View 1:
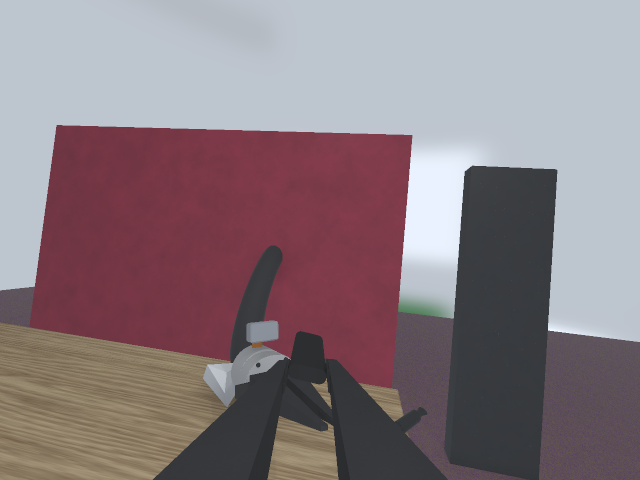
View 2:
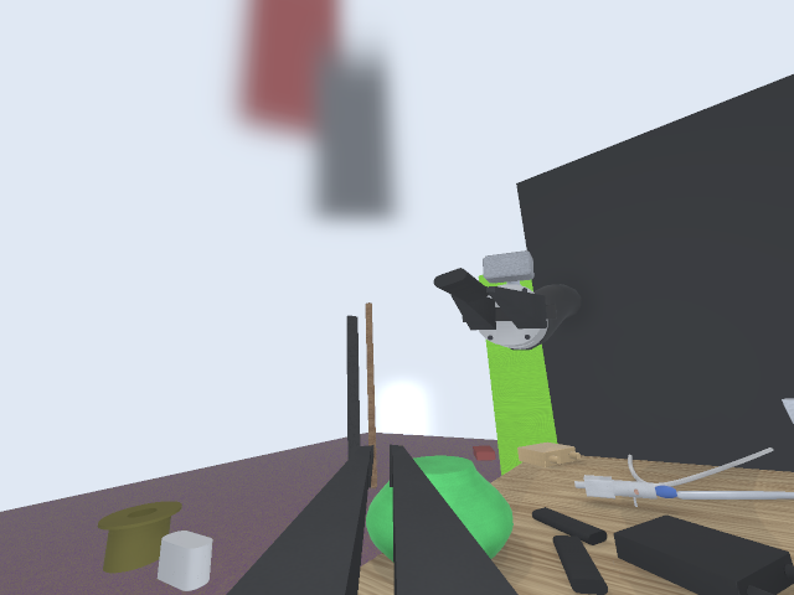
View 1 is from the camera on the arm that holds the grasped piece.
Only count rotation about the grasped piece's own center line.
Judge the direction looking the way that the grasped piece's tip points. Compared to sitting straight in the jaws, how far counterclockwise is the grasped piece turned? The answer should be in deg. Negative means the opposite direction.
-14

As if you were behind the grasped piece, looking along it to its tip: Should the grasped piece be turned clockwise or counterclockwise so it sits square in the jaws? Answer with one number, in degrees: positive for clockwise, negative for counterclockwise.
-14

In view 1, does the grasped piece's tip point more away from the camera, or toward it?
Away

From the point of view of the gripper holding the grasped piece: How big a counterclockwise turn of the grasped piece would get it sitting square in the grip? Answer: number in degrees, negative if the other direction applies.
14
